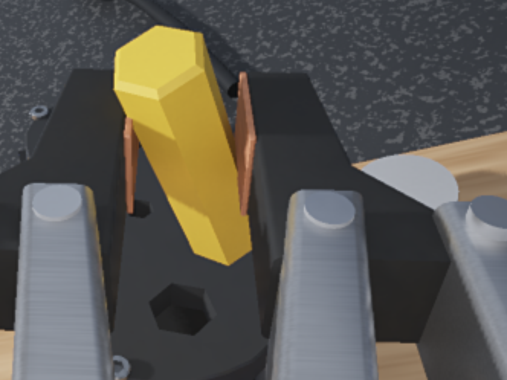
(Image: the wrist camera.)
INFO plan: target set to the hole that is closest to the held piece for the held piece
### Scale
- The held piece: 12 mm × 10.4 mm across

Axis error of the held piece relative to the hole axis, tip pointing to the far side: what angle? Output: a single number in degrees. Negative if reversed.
17
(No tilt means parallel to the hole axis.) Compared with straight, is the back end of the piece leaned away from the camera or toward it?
Toward the camera
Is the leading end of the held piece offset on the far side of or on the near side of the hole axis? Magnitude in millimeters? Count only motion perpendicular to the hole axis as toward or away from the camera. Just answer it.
Near side, 1.4 mm
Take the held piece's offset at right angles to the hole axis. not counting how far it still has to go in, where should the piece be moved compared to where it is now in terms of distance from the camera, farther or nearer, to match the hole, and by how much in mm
farther, 1.4 mm
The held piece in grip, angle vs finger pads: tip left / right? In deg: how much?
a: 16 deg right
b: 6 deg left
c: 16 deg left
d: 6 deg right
a
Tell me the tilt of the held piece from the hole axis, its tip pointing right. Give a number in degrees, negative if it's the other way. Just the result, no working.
15
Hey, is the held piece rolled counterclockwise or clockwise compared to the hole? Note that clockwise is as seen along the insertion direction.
Clockwise
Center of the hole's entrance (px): (182, 308)
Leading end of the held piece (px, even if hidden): (226, 234)
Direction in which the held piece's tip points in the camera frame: [0.28, 0.59, 0.76]
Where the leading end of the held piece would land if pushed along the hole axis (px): (218, 317)
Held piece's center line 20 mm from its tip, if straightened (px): (236, 132)
